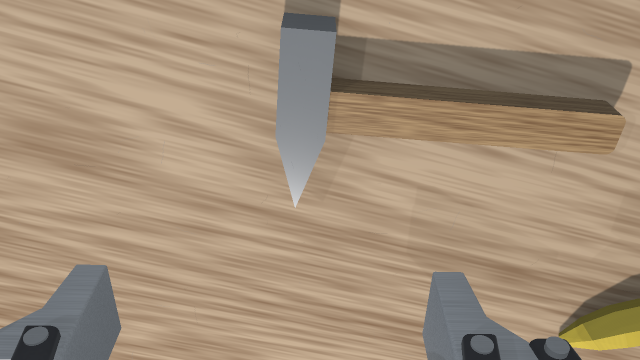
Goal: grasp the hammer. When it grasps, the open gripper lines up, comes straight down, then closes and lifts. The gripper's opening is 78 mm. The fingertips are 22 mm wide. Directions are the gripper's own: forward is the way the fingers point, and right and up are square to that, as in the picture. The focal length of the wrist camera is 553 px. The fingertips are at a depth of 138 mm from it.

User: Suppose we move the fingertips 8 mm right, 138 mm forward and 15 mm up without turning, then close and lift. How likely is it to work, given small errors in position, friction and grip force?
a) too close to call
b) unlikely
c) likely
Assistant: a

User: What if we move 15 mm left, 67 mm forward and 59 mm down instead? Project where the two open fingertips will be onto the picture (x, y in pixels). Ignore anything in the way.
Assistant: (154, 287) and (345, 291)

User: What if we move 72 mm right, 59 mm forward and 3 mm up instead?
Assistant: (381, 171) and (611, 176)

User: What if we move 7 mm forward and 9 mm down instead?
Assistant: (128, 304) and (418, 309)

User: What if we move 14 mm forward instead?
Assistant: (130, 262) and (419, 268)

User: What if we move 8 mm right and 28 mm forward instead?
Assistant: (171, 231) and (437, 237)

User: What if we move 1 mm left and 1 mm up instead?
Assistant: (111, 296) and (425, 303)

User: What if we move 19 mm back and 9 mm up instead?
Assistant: (79, 329) and (446, 336)
